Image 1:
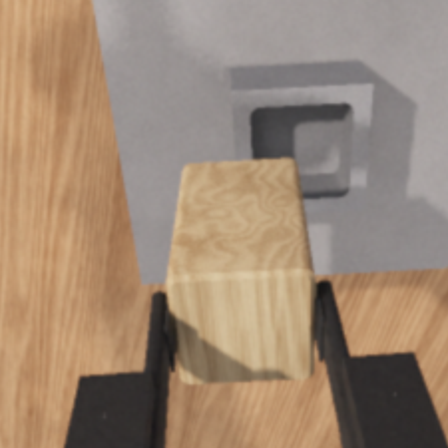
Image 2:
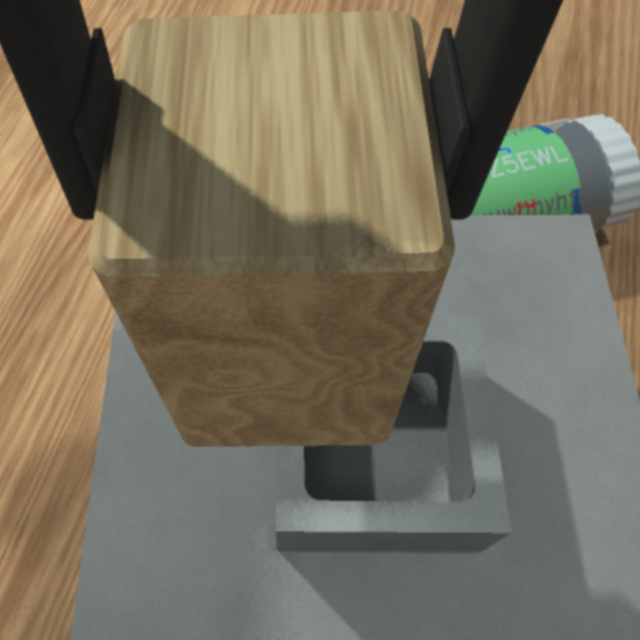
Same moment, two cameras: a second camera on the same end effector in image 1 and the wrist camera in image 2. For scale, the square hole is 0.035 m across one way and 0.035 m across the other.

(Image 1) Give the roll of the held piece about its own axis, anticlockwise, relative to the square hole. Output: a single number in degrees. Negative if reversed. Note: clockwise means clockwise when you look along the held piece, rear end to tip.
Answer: +1

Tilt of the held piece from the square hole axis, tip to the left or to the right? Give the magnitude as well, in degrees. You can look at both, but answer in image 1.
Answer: 1° right

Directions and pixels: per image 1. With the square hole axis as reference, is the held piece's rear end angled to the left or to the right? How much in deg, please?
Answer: 1° left

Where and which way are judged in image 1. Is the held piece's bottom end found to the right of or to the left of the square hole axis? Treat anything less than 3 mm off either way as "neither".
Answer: left

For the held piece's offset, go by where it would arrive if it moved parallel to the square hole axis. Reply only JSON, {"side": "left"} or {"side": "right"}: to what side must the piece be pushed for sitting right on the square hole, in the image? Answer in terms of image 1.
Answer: {"side": "right"}

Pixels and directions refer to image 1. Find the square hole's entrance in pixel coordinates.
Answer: [301, 154]

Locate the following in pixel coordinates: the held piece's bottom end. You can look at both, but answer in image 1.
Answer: [243, 210]

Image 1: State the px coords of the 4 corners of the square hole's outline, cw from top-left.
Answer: [249, 107], [354, 102], [349, 197], [253, 202]

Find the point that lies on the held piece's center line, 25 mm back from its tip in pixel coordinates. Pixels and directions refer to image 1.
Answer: [243, 255]

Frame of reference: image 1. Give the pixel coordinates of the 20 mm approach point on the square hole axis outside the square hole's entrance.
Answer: [307, 180]

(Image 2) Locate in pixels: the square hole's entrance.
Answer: [384, 416]

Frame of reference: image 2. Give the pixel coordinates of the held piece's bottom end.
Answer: [284, 348]

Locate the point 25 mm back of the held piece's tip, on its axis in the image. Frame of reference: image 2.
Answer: [280, 280]

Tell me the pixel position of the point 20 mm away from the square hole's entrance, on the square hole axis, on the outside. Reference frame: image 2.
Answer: [396, 383]

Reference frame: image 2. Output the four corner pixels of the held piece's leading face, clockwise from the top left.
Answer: [198, 270], [369, 267], [383, 439], [188, 441]

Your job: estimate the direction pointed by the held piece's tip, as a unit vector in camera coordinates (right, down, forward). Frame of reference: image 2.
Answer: [0.04, 0.53, 0.85]

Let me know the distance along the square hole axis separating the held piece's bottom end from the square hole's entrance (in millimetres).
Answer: 37.5

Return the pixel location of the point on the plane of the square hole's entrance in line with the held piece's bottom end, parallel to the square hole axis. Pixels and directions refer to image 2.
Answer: [284, 416]

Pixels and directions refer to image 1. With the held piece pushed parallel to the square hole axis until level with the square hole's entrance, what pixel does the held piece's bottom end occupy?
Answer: [240, 158]
